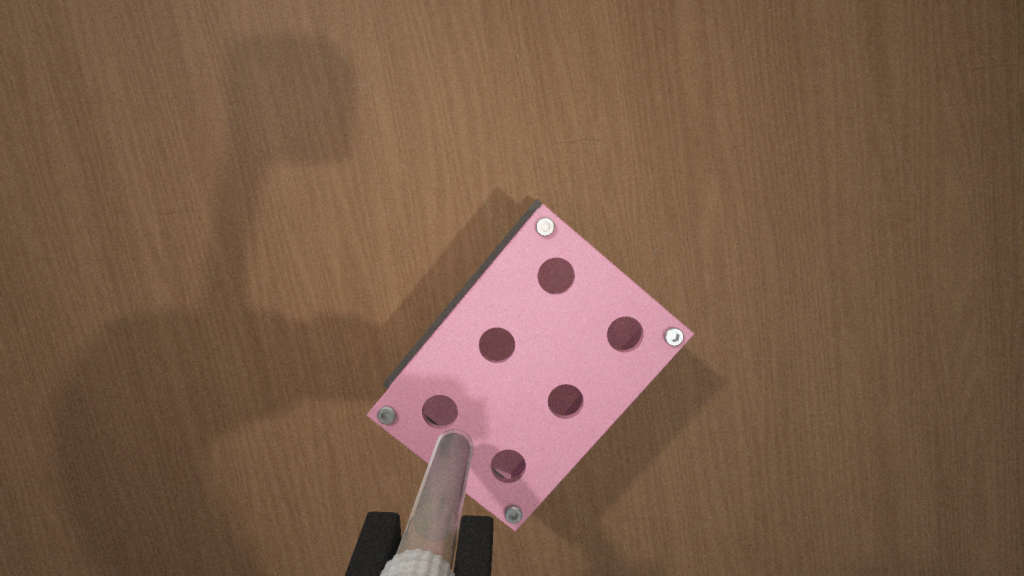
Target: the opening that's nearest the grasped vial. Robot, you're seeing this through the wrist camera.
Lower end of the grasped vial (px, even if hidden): (454, 445)
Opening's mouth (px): (439, 412)
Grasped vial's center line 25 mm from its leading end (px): (443, 488)
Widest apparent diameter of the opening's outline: 36 px
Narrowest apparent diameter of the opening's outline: 34 px
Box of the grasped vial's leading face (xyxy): [438, 429, 471, 461]
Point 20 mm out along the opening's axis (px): (429, 437)
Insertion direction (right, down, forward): [0.00, -0.12, 0.99]
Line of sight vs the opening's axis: 24°
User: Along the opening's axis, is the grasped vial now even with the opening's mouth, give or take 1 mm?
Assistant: No
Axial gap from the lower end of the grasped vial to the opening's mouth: 14 mm
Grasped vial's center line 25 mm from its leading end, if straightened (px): (443, 488)
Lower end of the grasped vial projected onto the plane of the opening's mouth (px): (459, 427)
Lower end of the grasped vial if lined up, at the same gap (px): (433, 429)
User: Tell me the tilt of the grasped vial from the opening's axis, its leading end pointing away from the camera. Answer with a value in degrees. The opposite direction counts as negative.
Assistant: 0
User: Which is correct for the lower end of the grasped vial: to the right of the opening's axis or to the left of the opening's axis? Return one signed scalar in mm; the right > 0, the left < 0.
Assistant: 8
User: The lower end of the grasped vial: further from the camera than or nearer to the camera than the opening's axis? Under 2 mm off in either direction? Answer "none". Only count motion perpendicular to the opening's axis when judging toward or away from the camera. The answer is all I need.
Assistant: Further
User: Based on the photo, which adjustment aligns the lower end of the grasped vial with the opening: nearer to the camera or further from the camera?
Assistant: Nearer
